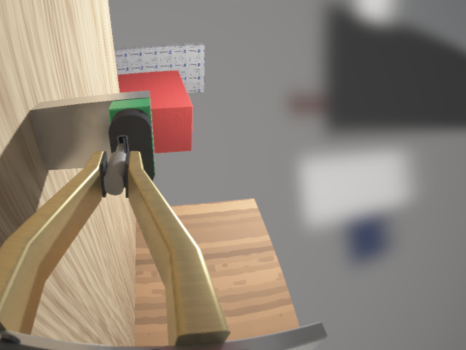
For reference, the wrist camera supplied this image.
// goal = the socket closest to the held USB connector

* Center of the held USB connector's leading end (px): (122, 151)
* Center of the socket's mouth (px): (123, 145)
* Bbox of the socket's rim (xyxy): [118, 136, 128, 154]
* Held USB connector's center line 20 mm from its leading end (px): (117, 169)
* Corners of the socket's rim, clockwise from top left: (118, 136), (126, 136), (128, 153), (120, 154)
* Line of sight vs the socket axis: 24°
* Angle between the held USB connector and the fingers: 4°
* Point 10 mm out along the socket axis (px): (122, 152)
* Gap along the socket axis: 9.9 mm
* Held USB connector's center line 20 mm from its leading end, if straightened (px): (119, 167)
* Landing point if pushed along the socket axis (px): (123, 145)
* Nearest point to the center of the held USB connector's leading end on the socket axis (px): (122, 152)

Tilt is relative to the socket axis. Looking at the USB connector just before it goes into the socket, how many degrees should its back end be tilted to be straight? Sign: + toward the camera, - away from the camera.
+4°

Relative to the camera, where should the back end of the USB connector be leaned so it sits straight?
Toward the camera

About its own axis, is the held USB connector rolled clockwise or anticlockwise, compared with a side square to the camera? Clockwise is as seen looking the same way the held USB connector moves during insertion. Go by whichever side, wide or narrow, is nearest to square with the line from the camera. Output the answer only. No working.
Anticlockwise

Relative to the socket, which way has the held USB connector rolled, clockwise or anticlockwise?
Clockwise

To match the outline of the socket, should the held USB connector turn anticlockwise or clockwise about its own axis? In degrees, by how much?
5° anticlockwise

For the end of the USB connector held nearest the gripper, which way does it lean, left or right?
left

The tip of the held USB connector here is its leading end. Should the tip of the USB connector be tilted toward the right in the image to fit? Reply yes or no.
no

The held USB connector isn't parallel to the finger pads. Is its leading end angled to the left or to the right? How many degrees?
3° right
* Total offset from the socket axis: 0.1 mm
